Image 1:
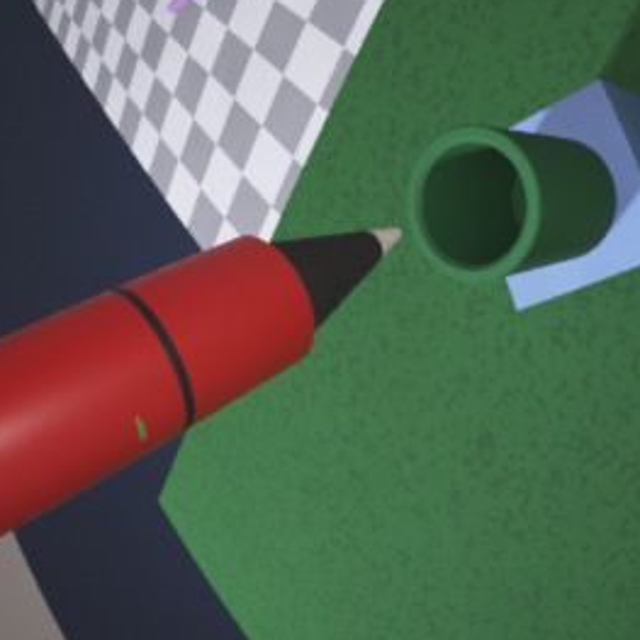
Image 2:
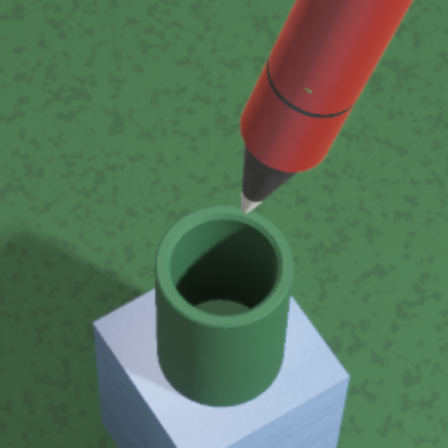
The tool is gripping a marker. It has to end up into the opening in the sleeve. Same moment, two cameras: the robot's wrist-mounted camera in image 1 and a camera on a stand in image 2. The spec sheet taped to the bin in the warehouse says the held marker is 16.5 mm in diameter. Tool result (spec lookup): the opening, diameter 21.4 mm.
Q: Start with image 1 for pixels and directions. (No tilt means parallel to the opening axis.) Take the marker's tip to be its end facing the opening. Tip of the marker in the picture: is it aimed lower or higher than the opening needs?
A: higher
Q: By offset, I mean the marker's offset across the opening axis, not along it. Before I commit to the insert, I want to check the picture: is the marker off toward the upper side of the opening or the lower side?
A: It's off toward the lower side in the picture.
